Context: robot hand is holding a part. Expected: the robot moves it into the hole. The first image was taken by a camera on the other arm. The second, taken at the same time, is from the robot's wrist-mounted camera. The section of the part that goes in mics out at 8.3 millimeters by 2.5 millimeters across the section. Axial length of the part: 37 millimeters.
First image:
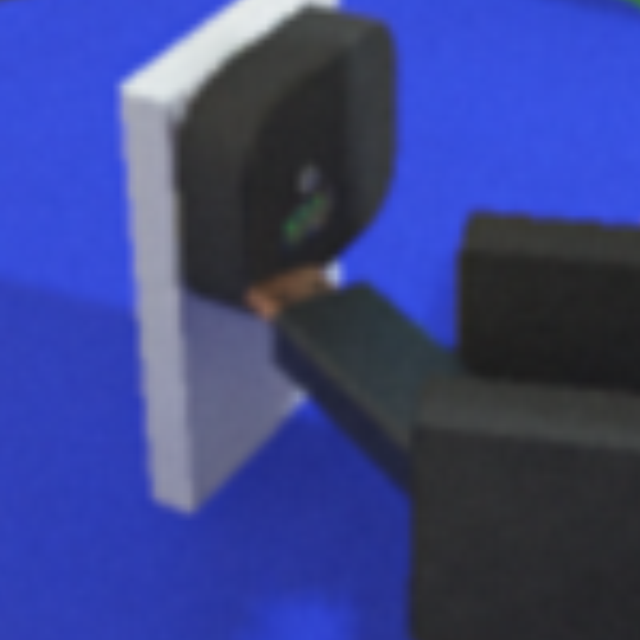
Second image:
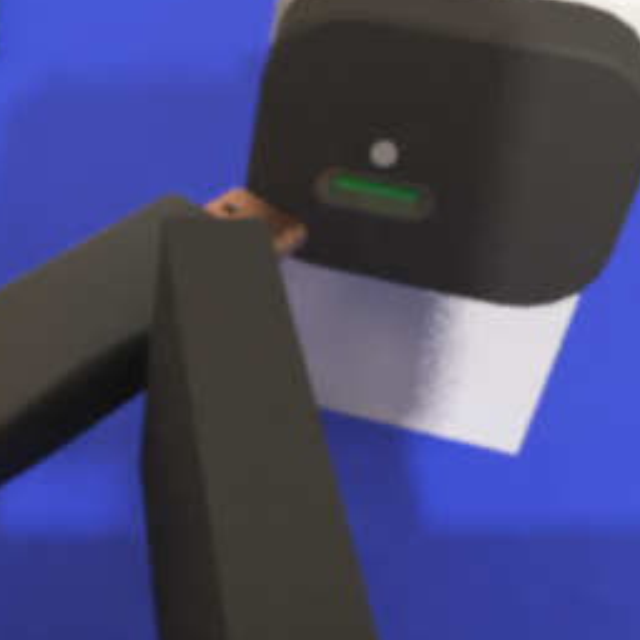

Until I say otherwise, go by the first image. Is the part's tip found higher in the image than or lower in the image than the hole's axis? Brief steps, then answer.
Tip at (283,285), hole at (307,218)
Gap along the axis ≈ 2.0 mm
Pushed straight in, it lands at (265,280)
Its miss has a component of 71.7 px down in the image
Scale that way ≈ 10.2 px/mm
Offset = 71.7 / 10.2 = 7.0 mm
So: lower
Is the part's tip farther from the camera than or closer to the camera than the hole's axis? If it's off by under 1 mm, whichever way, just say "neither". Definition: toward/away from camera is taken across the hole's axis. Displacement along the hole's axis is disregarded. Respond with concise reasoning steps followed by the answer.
The first image: tip at (283,285), hole at (307,218)
The second image: tip at (269,215), hole at (374,195)
Let g be the gap along the axis, d the offset away from the first image's camera, and s the offset downward in the first image
s ≈ 7.0 mm
In the first image it looks -0.3 mm out along the axis: 0.9 g + 0.44 d - 0.01 s = -0.3
In the second image it looks -8.1 mm across the axis (right is positive): 0.78 d - 0.63 s = -8.1
Solving: g = 2.1 mm, d = -4.7 mm
So: closer
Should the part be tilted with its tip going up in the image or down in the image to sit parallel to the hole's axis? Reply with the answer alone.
down
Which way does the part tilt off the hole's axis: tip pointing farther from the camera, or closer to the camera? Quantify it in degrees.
farther, 24°
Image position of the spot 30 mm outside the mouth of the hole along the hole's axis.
(584,301)
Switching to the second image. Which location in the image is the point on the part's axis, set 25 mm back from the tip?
(52,351)
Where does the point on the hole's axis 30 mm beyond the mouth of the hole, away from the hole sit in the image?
(320,455)
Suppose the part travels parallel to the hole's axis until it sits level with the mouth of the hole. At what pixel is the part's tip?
(273,202)
